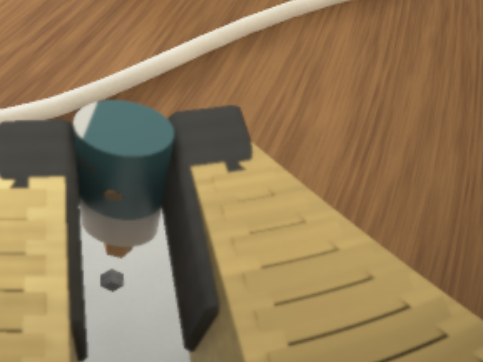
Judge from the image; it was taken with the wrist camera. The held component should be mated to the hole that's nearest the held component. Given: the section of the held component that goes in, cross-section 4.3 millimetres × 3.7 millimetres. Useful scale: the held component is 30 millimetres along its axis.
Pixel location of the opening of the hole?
[112, 280]
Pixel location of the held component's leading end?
[117, 246]
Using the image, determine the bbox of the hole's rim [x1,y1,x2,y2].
[100, 269, 124, 291]
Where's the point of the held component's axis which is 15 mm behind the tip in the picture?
[120, 197]
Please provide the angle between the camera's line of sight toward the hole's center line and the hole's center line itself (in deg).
20.2
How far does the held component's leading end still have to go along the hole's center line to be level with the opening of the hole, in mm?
26.8 mm
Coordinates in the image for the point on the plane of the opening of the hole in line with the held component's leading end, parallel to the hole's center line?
[114, 301]
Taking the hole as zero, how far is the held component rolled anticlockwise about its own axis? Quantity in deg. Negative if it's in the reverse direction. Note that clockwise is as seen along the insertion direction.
12.0
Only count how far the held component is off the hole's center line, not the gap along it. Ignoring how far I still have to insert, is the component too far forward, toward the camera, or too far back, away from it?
It's too far forward.
